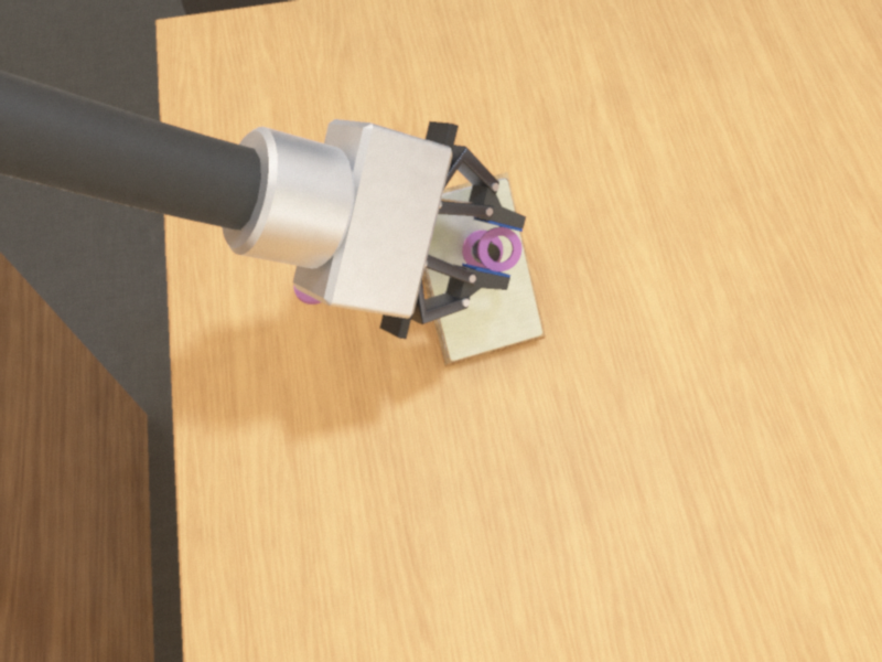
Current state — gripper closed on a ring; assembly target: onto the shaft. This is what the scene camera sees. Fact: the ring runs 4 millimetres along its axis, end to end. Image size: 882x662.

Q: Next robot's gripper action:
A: Move the ring 1.4 mm left and 4.4 mm down in the image. Then push it straight on.
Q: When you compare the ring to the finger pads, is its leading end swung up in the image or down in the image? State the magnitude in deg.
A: Can't tell exactly from this view: probably between 16° up and 22° down. A closer look or another angle would help.
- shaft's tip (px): (490, 253)
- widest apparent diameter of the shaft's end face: 21 px
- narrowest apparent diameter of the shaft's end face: 20 px
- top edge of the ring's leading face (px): (499, 226)
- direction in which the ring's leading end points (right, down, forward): [-0.17, -0.18, 0.97]
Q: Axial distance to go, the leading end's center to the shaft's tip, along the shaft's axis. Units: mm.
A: Hard to tell when looking along the axis: roughly 0 to 50 mm. A look from the side would help.
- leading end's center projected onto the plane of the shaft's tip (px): (492, 246)
